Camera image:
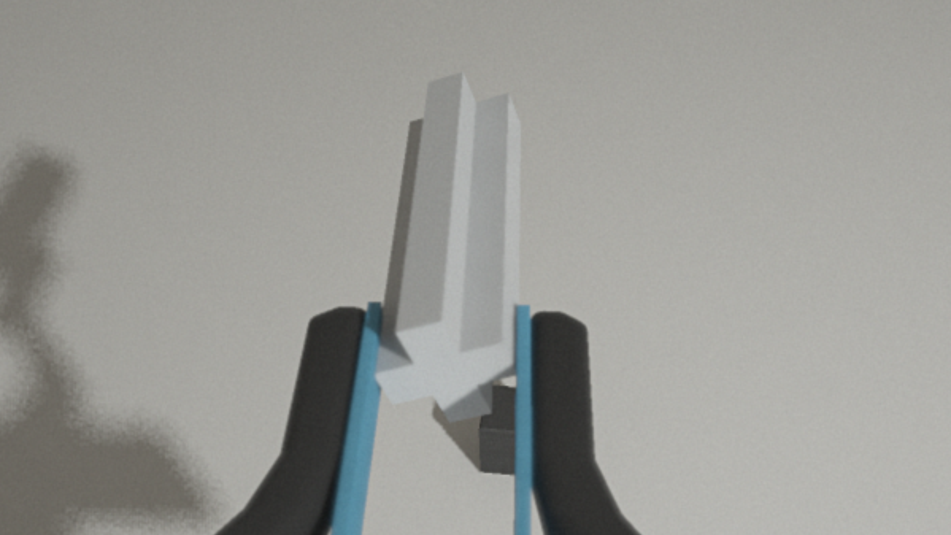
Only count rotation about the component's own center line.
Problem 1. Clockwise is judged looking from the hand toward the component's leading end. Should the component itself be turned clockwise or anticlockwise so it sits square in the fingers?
Clockwise
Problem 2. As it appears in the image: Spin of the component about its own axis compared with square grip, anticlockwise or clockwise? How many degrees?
Anticlockwise, 20°
